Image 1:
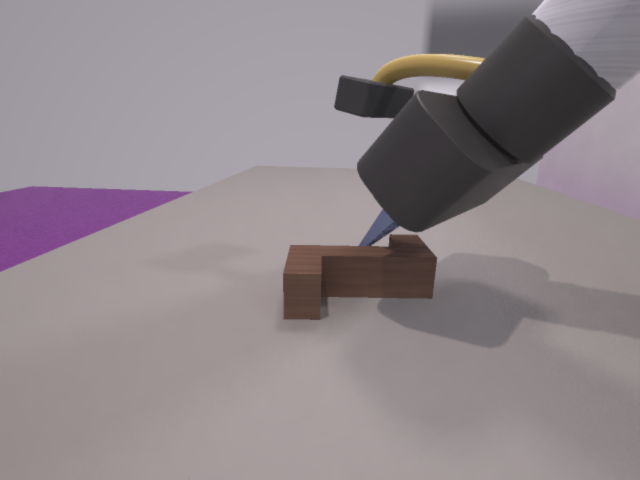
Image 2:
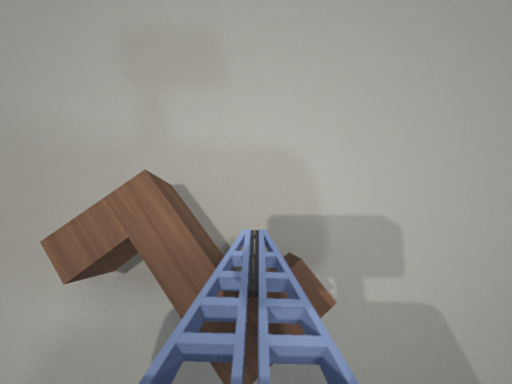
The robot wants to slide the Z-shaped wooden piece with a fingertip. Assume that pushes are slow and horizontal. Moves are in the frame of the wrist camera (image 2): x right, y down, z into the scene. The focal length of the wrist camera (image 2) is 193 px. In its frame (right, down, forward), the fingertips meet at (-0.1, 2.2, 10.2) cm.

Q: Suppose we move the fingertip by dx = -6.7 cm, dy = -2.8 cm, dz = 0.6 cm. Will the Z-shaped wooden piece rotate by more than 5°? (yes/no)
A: yes

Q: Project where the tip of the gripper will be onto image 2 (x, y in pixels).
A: (134, 180)

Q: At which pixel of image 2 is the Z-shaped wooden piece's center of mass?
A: (195, 265)
